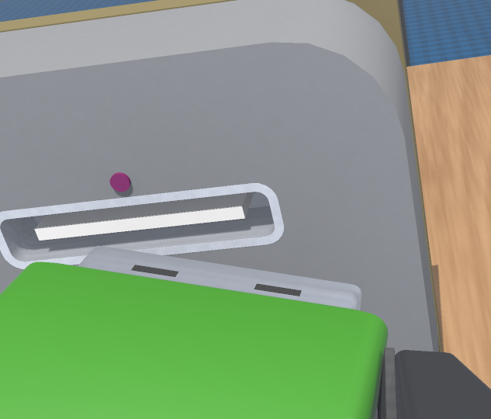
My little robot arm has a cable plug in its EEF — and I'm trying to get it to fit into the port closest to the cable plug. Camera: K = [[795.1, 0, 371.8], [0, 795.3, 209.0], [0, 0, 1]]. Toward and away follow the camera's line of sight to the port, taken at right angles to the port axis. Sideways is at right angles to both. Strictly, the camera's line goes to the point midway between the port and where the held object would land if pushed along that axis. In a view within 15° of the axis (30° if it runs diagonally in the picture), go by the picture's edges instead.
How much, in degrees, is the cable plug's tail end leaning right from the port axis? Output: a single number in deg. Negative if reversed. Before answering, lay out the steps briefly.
Leading end at x=225, y=282
10 mm back along its center line: x=192, y=342
If it were straight, that would be at x=204, y=345
The difference has a component of 11.3 px left
At about 10.99 px/mm, that's 11.3 / 10.99 = 1.0 mm
Its tail end leans asin(1.0 / 10) = 6° that way, so its leading end points right
=> -6
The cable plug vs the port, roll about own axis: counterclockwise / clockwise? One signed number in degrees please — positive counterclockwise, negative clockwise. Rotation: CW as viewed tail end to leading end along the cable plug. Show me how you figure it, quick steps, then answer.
Across its leading end, its midline runs from x=94, y=262 to x=360, y=303
Matched to the port, that would run from x=100, y=288 to x=359, y=277
So it's rolled about 13° clockwise
=> -13
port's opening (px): x=136, y=227
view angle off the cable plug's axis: 38°
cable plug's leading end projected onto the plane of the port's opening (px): x=231, y=265
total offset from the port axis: 10.5 mm
